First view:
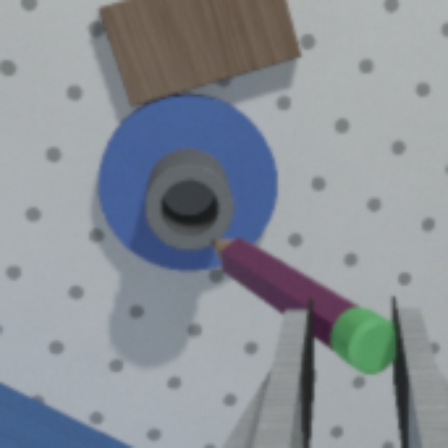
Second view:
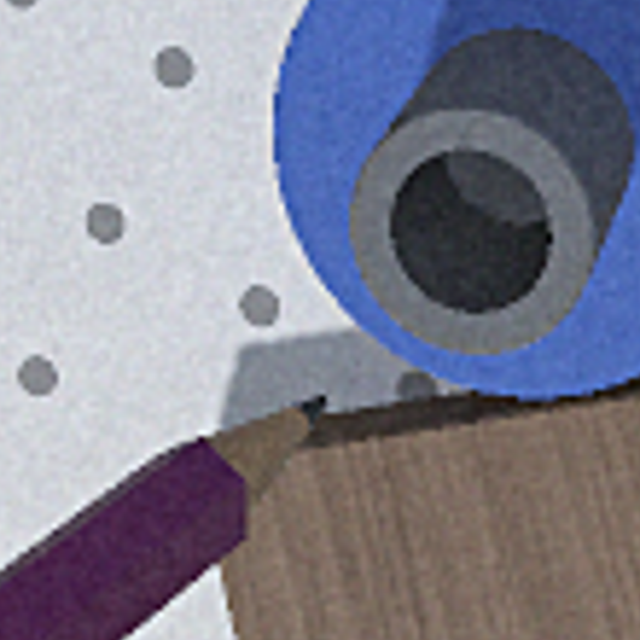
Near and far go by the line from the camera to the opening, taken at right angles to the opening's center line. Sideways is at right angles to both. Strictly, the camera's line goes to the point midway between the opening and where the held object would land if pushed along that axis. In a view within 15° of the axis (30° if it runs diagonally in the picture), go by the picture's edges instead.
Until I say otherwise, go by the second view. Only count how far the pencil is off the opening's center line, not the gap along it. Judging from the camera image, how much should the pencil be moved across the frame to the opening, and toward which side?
4.0 mm toward the right
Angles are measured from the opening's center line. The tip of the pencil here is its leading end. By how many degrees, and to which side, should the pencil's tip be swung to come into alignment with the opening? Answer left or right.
14 degrees, left
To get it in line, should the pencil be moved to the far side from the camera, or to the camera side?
To the camera side, 3.3 mm.
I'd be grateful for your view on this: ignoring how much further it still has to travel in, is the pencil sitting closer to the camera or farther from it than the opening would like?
farther
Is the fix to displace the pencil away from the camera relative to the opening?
No
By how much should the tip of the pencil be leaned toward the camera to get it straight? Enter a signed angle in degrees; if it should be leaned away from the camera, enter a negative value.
-10°
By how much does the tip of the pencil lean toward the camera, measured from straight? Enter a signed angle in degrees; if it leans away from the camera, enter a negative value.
10°
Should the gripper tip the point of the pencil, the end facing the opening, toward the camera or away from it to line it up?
Away from it
